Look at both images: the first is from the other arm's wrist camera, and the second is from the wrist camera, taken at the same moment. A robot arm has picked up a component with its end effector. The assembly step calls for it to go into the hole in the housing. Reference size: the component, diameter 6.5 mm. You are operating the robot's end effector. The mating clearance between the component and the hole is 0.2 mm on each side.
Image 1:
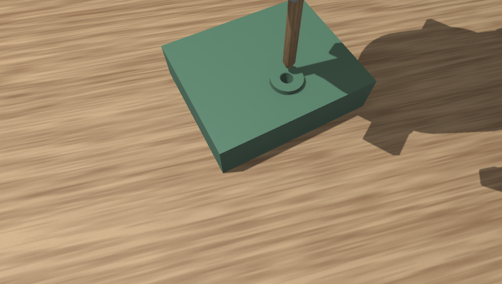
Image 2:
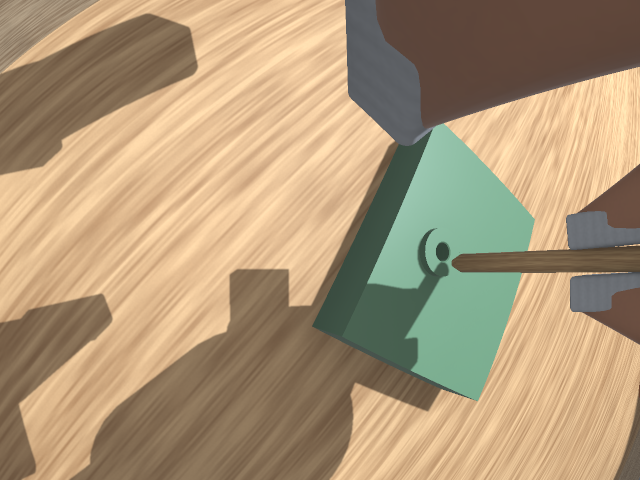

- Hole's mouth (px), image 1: [287, 77]
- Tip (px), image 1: [288, 66]
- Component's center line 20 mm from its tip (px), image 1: [291, 35]
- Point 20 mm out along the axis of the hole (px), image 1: [291, 49]
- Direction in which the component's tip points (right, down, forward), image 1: [0.01, 0.51, 0.86]
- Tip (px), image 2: [454, 263]
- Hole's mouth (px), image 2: [443, 251]
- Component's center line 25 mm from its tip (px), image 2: [512, 262]
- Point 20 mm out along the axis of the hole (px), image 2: [485, 248]
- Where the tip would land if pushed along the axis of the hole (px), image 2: [447, 263]
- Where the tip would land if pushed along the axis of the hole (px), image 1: [287, 70]
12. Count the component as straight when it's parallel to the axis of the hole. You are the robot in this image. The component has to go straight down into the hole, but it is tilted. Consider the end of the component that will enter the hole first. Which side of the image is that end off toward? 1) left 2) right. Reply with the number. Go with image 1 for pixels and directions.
2
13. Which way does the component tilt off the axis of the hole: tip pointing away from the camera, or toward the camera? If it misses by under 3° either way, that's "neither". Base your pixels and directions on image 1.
neither
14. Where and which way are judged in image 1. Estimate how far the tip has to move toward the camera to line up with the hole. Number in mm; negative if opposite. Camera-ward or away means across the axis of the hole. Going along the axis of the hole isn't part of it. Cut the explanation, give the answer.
4.6
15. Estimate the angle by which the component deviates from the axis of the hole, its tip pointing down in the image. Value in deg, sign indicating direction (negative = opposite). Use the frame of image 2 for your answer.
-1
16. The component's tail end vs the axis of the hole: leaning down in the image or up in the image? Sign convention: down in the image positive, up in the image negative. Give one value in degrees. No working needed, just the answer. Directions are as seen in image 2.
1
